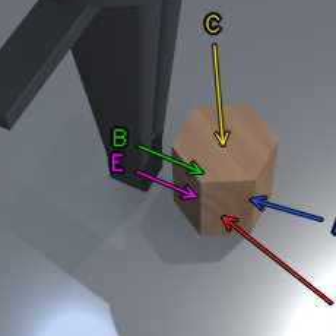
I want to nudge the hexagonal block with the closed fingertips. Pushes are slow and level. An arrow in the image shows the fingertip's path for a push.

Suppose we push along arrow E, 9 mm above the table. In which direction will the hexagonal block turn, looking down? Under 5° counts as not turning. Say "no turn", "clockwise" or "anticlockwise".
anticlockwise
